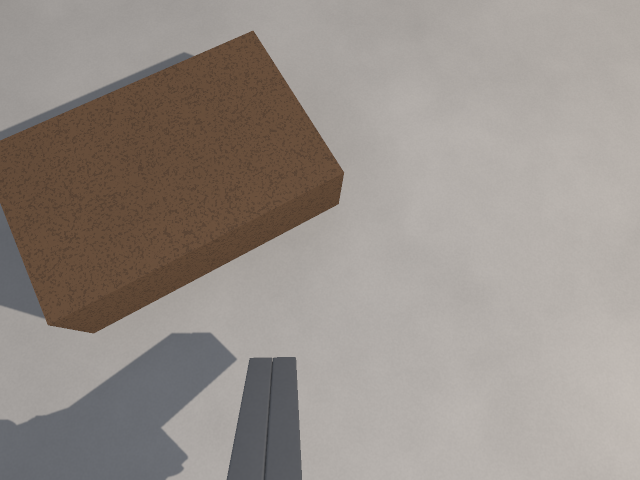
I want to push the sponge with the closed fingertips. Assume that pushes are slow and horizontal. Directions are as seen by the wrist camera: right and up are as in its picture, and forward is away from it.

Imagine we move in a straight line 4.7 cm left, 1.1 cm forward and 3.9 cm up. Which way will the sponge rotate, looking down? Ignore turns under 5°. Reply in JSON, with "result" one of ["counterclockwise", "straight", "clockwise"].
{"result": "clockwise"}
